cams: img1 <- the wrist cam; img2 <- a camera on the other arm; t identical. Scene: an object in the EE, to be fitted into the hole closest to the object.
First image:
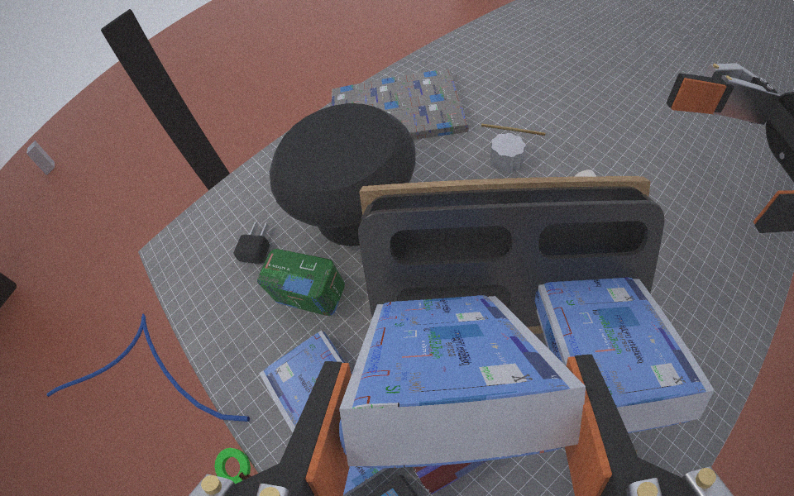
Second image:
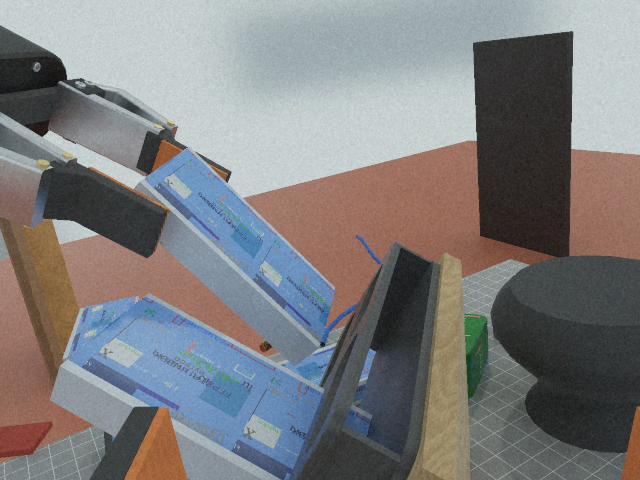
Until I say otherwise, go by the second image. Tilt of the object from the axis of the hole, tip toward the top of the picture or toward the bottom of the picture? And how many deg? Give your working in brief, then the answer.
Tip at (316, 323)
50 mm back along its center line: (247, 258)
If it were straight, that would be at (233, 278)
The difference has a component of 23.4 px toward the top of the picture
At about 1.93 px/mm, that's 23.4 / 1.93 = 12.1 mm
Its rear end leans asin(12.1 / 50) = 14° that way, so its tip points toward the bottom of the picture
Answer: Down, 14 deg

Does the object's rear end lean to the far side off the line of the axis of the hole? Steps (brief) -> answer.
If it were straight, the object would be seen about 90° from end-on
It's seen about 73° from end-on
Its rear end leans 90 - 73 = 17° to the near side, so its tip points to the far side
Answer: No

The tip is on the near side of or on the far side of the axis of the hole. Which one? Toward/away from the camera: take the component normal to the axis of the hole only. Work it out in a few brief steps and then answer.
The second image: tip at (316, 323), hole at (338, 349)
The first image: tip at (436, 317), hole at (453, 302)
Let g be the gap along the axis, d the offset away from the second image's camera, and s the offset downward in the second image
s ≈ -6.3 mm
In the second image it looks 16.2 mm out along the axis: 1.0 g + 0.06 d = 16.2
In the first image it looks -8.6 mm across the axis (right is positive): -0.83 d + 0.55 s = -8.6
Solving: g = 15.8 mm, d = 6.2 mm
Answer: Far side

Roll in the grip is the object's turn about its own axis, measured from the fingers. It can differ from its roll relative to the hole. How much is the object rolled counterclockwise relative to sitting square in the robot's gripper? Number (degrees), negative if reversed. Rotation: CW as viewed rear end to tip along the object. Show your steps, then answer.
Across its tip, its midline runs from (304, 333) to (329, 313)
Square in the fingers, that would run from (304, 332) to (329, 313)
So it's rolled about 1° counterclockwise
Answer: 1

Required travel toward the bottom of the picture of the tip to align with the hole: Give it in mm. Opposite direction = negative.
6.3

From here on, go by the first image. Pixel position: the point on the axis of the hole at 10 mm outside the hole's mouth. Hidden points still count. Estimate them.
(453, 313)

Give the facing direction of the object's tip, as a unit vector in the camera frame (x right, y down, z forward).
[0.01, -0.09, 1.00]

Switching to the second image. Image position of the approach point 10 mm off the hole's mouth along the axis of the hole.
(321, 339)

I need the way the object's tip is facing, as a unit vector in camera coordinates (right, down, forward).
[0.70, 0.69, 0.20]

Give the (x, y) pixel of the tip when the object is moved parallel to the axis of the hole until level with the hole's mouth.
(343, 337)

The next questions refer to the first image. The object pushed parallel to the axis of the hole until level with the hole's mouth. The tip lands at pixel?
(437, 299)

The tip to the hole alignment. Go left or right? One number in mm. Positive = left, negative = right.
-8.7
